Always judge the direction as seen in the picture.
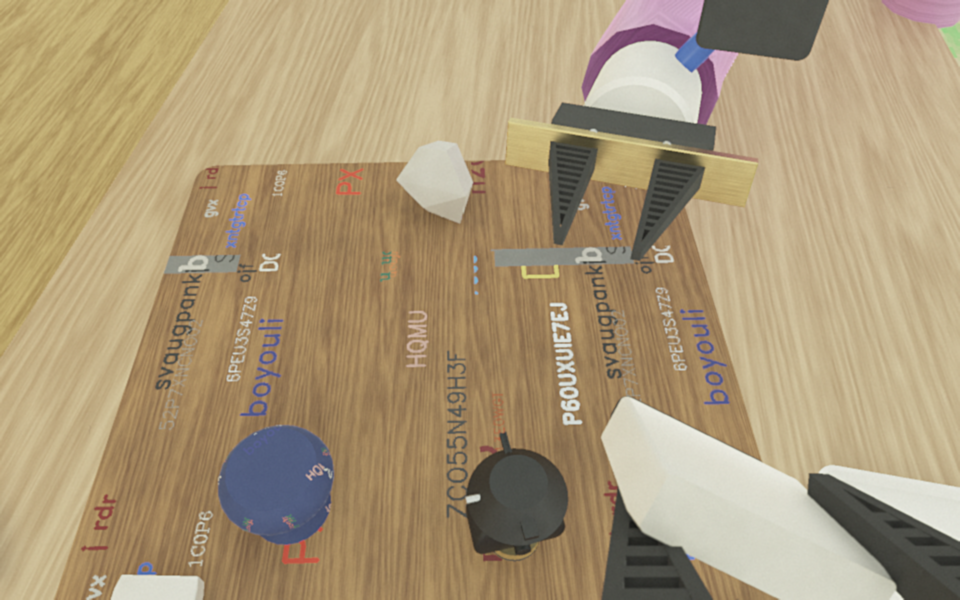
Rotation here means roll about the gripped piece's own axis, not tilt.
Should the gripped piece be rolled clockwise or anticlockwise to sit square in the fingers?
Anticlockwise
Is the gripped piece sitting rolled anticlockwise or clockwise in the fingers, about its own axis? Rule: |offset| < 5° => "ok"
Clockwise
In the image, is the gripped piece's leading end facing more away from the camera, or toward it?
Away
